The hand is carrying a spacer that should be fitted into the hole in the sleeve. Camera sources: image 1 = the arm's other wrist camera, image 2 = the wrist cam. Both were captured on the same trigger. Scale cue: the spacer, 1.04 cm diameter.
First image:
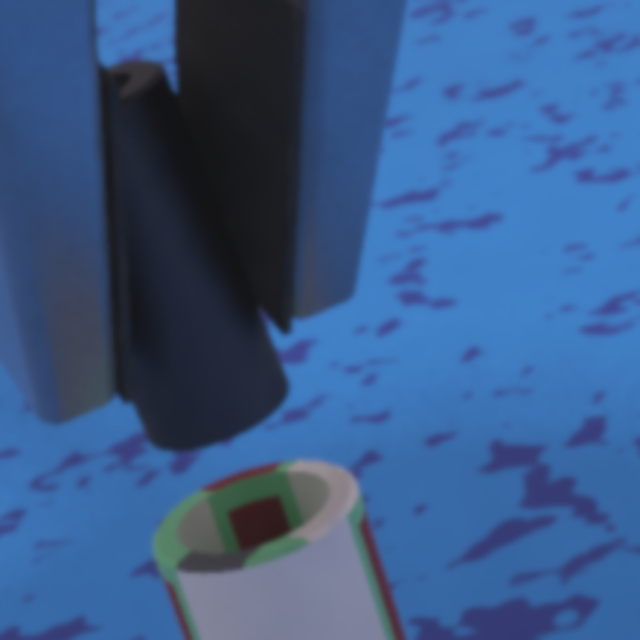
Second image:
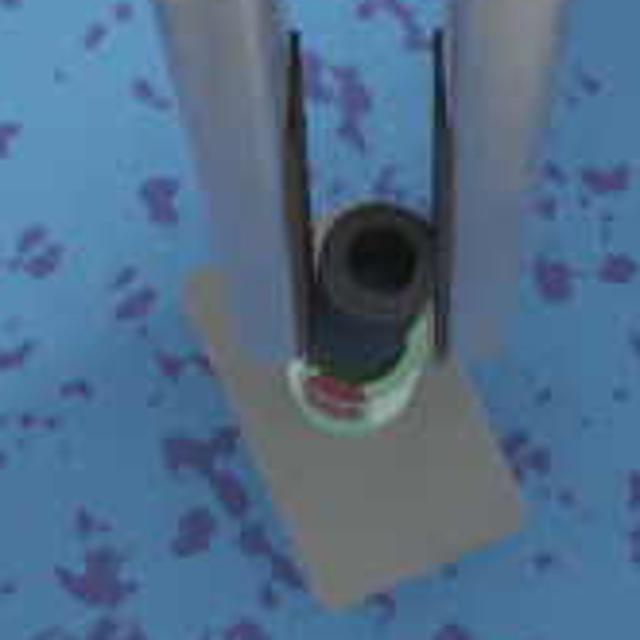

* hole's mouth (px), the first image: x=252, y=511
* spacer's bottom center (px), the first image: x=218, y=410
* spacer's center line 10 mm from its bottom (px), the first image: x=165, y=282
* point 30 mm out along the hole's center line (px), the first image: x=117, y=111
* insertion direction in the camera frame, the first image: [0.30, 0.89, 0.34]
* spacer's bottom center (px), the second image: x=358, y=317
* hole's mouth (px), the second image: x=356, y=332
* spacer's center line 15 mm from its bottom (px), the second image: x=372, y=284
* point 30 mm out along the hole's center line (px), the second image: x=363, y=265
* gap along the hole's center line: 8.0 mm
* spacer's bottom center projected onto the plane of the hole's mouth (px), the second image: x=356, y=333
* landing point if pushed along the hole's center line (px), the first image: x=252, y=511
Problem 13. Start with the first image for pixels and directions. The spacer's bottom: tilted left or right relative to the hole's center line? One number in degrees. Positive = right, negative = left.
3.3
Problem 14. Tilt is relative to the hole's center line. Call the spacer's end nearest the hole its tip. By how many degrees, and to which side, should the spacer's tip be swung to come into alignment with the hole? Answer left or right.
3.3 degrees, left
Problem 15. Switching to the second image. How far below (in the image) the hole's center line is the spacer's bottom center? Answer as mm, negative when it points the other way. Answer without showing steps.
0.0
